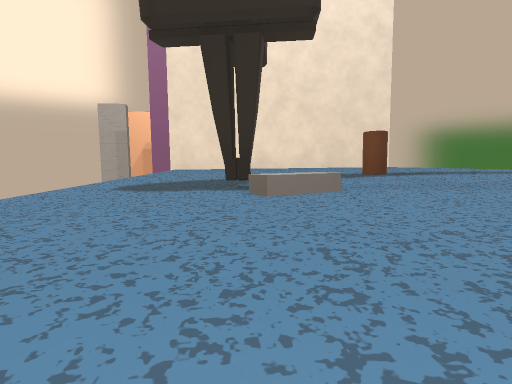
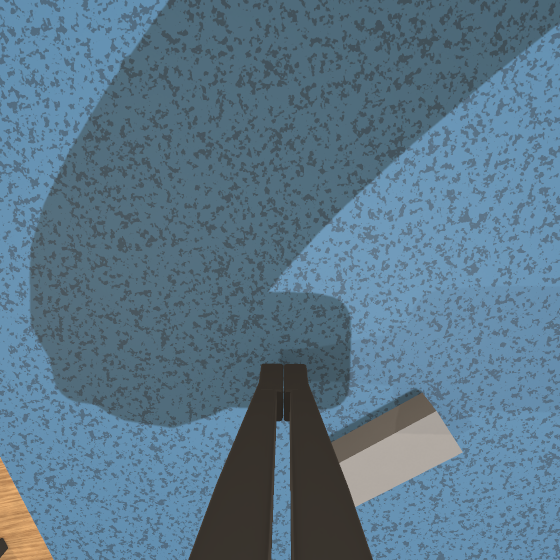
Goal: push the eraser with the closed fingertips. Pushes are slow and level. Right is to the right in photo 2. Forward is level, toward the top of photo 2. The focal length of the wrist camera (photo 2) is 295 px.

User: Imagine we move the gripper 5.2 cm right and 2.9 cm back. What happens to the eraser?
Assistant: It slides, and turns clockwise by about 35° (seen from above).

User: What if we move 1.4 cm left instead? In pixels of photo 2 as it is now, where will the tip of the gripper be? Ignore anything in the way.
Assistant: [245, 377]

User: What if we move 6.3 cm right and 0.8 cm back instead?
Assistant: [446, 399]

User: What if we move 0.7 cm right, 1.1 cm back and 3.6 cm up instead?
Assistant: [307, 488]
